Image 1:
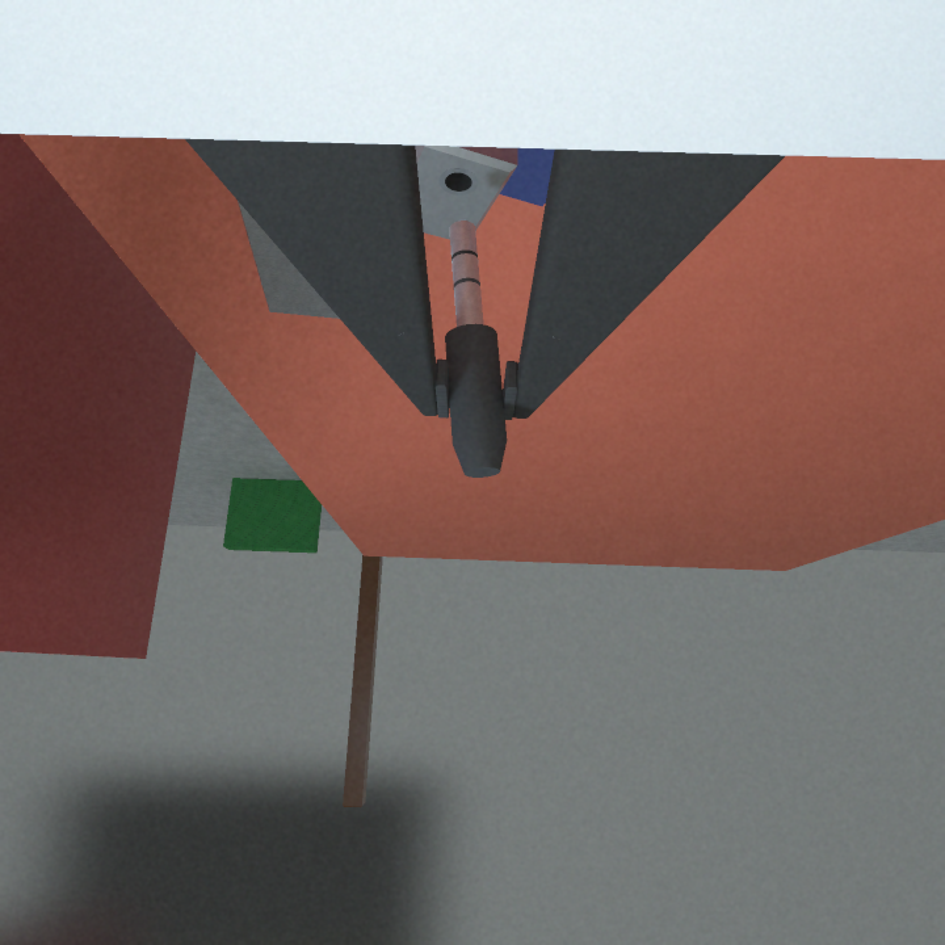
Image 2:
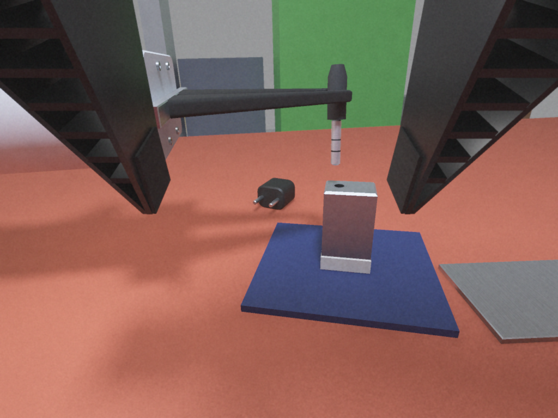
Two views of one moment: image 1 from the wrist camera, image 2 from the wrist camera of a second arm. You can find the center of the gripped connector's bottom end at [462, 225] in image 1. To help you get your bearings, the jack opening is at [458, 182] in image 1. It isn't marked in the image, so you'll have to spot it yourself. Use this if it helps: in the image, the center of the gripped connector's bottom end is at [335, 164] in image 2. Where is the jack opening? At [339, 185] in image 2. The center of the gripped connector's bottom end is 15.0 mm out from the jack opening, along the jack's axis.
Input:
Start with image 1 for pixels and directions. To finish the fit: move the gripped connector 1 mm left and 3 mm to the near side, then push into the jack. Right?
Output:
Not yet. That move goes the wrong way. Swing the gripped connector's rear end 6° left, pivoting on its tip. Shift the gripped connector 1 mm left and 3 mm to the far side. Then slide it straight in.
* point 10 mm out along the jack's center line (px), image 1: [456, 215]
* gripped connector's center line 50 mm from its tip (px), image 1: [477, 417]
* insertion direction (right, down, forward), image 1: [0.03, -0.96, 0.28]
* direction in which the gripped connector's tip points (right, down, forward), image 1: [-0.07, -0.96, 0.27]
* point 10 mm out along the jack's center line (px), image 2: [340, 172]
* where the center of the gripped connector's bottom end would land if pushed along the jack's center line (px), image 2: [334, 185]
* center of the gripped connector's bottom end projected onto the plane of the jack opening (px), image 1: [464, 174]
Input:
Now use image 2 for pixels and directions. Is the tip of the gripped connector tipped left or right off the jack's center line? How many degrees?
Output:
right, 2°
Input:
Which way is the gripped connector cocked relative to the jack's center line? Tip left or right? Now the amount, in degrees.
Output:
right, 2°
